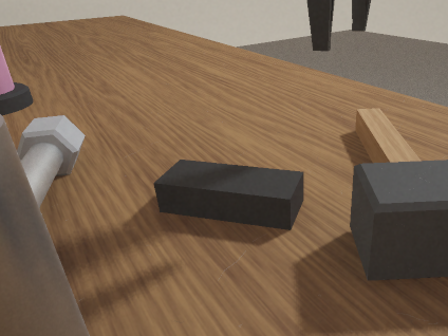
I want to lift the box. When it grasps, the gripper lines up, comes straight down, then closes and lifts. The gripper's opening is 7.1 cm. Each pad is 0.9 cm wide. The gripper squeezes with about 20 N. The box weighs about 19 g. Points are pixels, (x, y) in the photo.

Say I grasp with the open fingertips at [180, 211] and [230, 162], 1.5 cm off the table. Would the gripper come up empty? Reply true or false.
false
